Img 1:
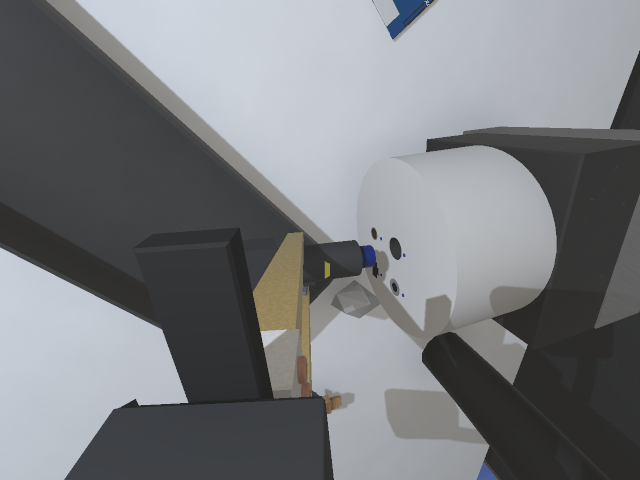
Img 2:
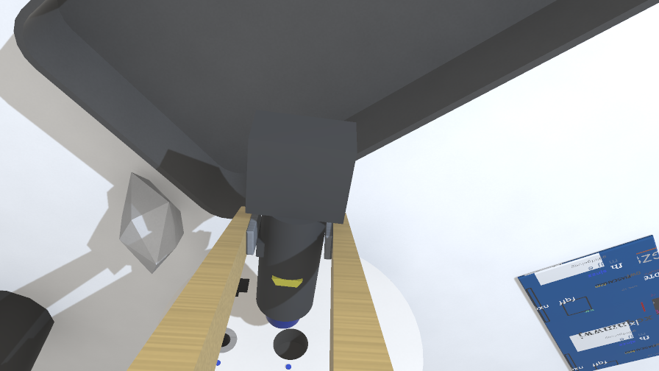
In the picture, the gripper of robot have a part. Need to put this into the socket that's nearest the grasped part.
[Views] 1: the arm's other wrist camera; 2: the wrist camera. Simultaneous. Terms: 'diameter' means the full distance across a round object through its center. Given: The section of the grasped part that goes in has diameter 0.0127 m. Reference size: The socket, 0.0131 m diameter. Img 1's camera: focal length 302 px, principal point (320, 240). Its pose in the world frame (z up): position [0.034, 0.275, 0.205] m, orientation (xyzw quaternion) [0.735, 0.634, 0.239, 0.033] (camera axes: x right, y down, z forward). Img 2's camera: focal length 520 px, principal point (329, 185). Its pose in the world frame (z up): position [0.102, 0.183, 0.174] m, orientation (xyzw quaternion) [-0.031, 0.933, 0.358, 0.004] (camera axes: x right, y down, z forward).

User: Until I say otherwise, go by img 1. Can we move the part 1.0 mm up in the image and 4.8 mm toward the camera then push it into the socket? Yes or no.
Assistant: No. Swing the part's rear end 6° down in the image, pivoting on its tip. Then make that move, and guide it straight in.
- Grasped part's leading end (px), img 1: (371, 255)
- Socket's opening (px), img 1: (395, 248)
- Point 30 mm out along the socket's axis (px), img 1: (346, 259)
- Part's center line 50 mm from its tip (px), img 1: (284, 266)
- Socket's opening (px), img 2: (290, 343)
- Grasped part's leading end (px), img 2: (282, 314)
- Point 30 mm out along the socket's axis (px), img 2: (291, 295)
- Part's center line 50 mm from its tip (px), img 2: (295, 210)
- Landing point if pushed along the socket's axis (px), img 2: (283, 334)
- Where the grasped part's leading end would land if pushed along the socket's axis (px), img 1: (391, 251)
